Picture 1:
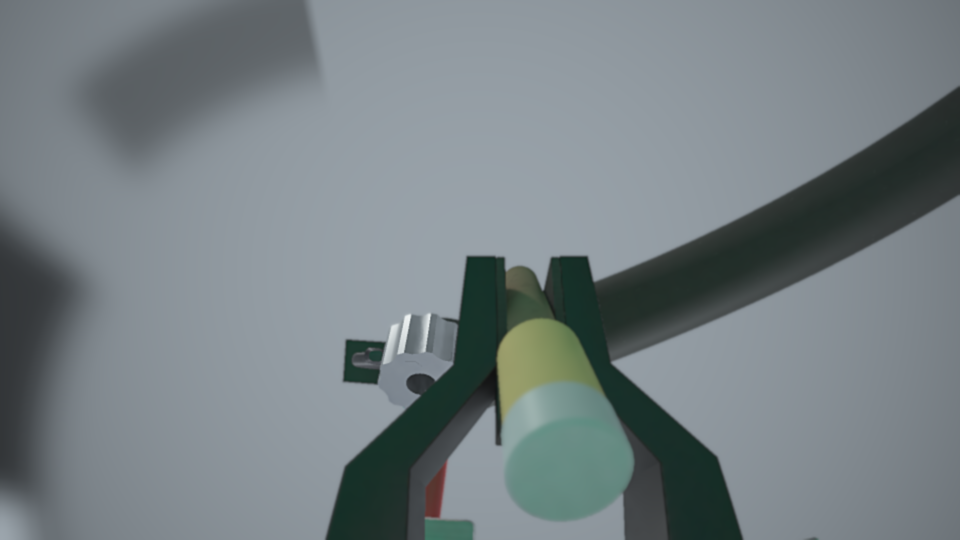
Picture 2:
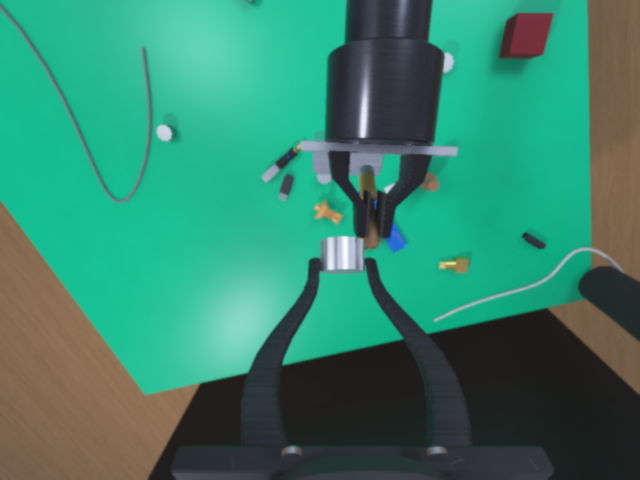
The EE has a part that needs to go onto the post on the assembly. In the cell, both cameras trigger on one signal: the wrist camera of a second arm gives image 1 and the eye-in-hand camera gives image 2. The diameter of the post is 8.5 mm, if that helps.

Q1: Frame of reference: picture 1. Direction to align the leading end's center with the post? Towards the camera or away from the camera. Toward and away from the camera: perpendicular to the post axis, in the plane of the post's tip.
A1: towards
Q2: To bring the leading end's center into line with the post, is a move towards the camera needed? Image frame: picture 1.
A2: yes
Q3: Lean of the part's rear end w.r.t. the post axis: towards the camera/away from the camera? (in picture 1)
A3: towards
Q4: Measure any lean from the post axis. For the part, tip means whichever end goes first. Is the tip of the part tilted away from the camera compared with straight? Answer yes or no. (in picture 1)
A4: yes
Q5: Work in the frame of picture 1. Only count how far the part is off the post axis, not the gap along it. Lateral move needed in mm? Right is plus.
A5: 23 mm
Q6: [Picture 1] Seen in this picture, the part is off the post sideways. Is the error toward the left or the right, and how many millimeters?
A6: Toward the left, 23 mm
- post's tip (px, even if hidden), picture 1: (519, 281)
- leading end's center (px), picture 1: (421, 384)
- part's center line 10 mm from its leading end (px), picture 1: (424, 360)
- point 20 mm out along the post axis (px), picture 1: (513, 261)
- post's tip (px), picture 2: (373, 247)
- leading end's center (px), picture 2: (342, 241)
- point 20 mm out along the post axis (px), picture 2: (375, 274)
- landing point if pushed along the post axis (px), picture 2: (341, 217)
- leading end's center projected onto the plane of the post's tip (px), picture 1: (414, 413)
